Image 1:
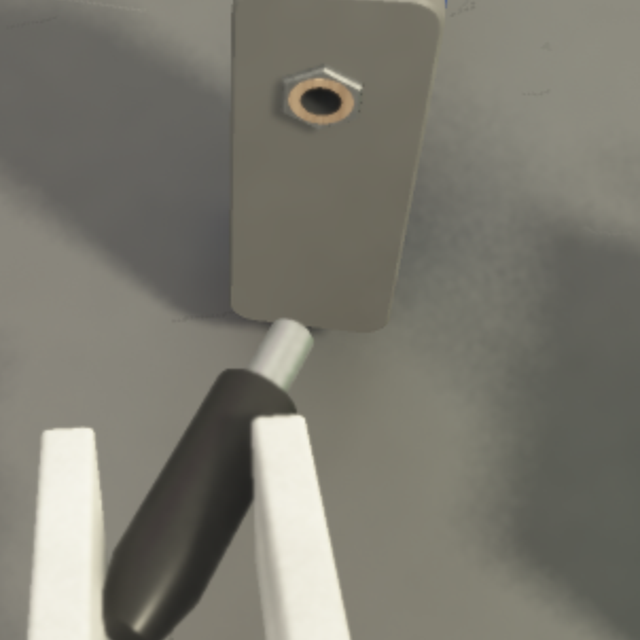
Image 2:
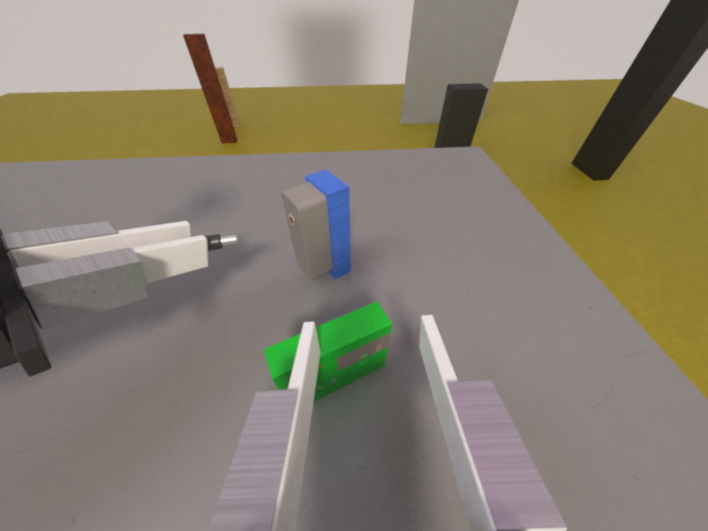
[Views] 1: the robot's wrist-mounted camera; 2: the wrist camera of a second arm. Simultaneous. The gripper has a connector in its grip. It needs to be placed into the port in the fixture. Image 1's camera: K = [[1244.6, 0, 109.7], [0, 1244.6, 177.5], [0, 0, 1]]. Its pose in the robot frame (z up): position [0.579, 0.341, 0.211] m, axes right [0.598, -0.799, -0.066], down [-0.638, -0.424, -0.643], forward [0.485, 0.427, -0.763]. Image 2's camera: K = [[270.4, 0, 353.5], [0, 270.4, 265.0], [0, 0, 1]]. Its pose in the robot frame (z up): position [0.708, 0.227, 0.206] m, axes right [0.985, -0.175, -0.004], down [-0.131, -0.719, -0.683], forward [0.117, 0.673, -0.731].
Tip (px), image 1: (295, 330)
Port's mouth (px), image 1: (320, 101)
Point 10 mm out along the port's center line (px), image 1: (315, 154)
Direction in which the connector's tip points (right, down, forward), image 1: [0.49, -0.65, 0.58]
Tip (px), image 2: (237, 238)
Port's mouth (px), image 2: (291, 220)
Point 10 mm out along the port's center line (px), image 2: (279, 225)
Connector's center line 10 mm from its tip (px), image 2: (222, 241)
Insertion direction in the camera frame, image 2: [0.81, -0.43, 0.40]
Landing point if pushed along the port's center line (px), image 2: (290, 217)
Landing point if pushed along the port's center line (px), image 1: (321, 89)
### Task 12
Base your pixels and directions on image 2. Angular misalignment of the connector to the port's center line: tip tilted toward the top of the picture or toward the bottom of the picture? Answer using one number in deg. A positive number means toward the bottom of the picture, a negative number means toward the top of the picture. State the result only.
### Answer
14
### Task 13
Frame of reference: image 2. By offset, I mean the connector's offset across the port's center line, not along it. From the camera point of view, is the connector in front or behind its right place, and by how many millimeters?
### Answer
In front, 1 mm
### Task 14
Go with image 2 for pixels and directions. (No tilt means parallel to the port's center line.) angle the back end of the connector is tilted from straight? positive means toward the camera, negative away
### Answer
-13°
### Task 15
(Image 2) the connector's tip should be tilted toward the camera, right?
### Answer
no
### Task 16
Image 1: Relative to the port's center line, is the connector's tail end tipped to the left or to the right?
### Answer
Left
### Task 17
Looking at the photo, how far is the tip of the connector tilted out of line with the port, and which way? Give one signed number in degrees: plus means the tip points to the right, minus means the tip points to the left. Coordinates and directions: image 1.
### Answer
19°
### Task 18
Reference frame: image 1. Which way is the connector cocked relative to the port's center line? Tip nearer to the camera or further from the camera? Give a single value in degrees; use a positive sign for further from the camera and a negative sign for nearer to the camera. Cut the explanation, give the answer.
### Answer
3
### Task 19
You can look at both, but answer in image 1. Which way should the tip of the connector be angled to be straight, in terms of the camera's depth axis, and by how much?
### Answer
Toward the camera, 3°
